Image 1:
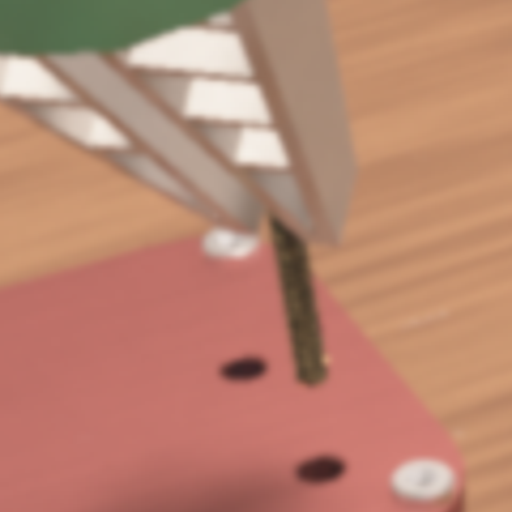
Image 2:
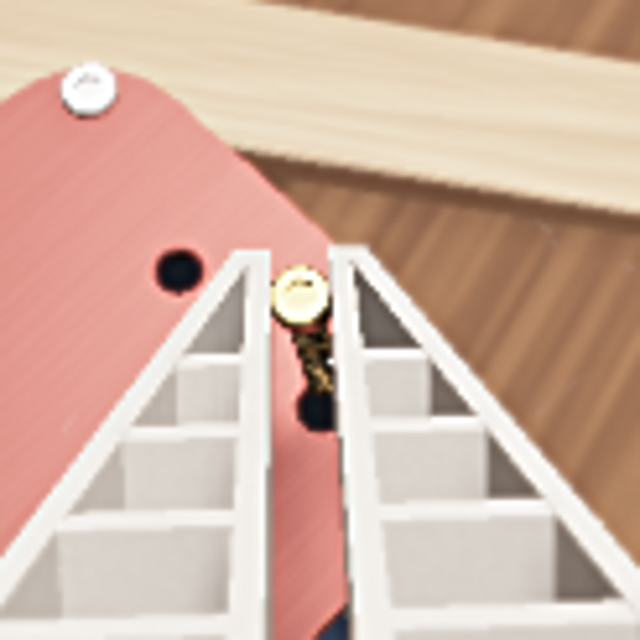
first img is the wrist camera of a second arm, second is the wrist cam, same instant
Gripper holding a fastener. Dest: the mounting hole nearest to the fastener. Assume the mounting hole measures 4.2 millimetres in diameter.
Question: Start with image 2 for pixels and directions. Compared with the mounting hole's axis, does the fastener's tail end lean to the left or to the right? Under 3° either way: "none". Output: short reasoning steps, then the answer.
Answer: Tip at [321, 378]
20 mm back along its center line: [301, 301]
If it were straight, that would be at [321, 300]
The difference has a component of 19.7 px to the left
At about 13.38 px/mm, that's 19.7 / 13.38 = 1.5 mm
Its tail end leans asin(1.5 / 20) = 4° that way, so its tip points to the right
=> left
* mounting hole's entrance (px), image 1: [320, 468]
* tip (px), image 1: [312, 379]
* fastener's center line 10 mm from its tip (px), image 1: [295, 275]
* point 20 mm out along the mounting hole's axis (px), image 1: [302, 266]
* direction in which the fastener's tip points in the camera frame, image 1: [0.17, 0.78, 0.60]
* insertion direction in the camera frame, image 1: [0.10, 0.77, 0.63]
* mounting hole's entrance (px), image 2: [321, 407]
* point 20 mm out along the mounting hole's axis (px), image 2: [321, 338]
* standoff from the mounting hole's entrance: 9.1 mm
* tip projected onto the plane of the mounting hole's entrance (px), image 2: [321, 407]
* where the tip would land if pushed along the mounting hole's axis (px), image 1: [320, 468]

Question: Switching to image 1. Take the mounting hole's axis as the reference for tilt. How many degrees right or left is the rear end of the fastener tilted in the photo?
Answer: 4° left.

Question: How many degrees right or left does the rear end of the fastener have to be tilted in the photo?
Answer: 4° right.
